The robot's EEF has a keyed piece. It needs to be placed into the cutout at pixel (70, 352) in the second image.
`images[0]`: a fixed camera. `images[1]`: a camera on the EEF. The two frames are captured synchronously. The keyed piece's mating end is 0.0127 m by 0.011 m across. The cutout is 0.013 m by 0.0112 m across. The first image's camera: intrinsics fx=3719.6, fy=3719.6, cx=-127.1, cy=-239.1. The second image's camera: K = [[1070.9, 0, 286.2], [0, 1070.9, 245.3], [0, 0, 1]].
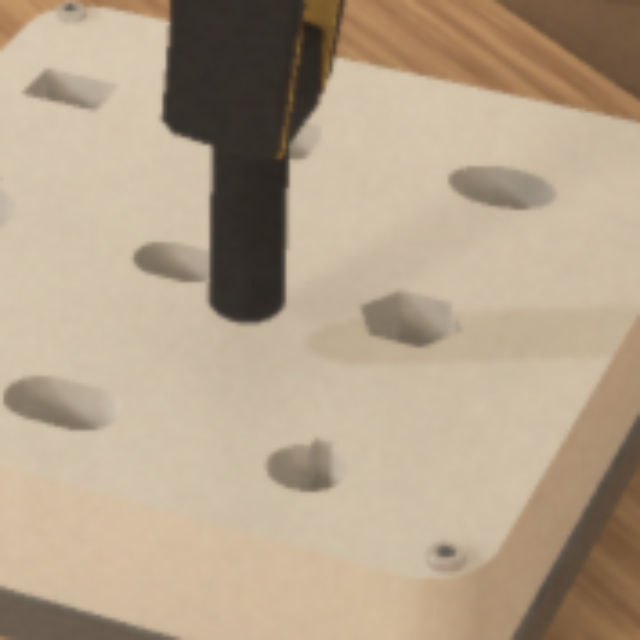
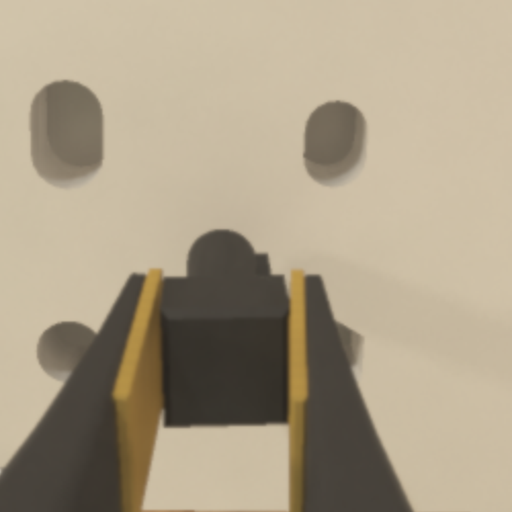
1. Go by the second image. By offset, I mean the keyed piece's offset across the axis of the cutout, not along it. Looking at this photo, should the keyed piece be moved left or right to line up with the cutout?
It should be moved left.
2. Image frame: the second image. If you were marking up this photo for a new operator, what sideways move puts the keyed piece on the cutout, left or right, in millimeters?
Left, 20.9 mm
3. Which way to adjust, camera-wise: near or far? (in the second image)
Far.
